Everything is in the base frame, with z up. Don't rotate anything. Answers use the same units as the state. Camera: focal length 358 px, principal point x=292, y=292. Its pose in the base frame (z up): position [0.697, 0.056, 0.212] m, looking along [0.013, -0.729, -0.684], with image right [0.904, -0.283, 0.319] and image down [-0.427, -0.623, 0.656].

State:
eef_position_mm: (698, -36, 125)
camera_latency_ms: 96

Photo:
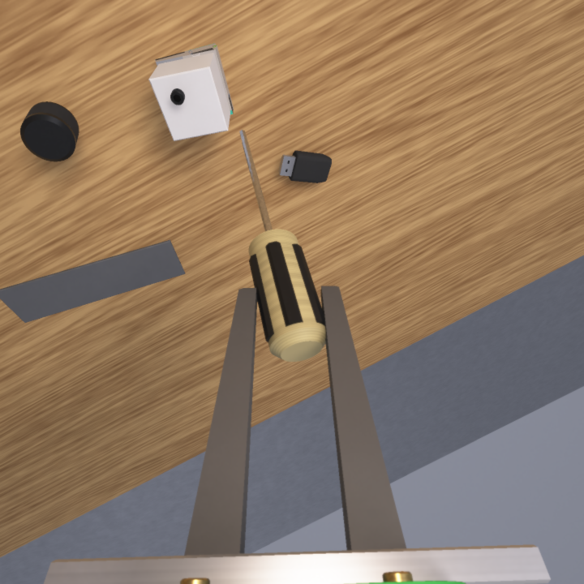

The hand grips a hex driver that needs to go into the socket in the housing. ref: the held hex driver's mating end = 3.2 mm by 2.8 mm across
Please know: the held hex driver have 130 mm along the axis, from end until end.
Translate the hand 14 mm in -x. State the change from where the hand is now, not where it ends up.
(-14, 0, 0)

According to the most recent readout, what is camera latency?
96 ms

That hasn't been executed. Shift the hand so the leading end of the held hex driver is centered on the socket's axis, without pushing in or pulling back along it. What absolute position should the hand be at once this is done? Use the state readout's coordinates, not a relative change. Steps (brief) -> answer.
Now at (698, -36, 125)
Move by (-23, 25, -7)
x: 698 - 23 = 675
y: -36 + 25 = -11
z: 125 - 7 = 118
So: (675, -11, 118)
